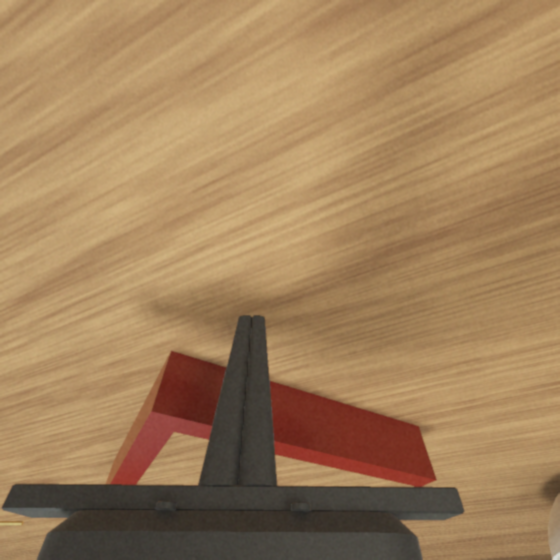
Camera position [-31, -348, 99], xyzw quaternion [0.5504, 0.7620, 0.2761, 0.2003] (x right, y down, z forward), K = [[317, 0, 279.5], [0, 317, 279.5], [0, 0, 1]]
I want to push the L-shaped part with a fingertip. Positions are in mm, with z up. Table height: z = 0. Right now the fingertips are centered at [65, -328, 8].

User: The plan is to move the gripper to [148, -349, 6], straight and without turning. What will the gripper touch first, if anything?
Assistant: The L-shaped part
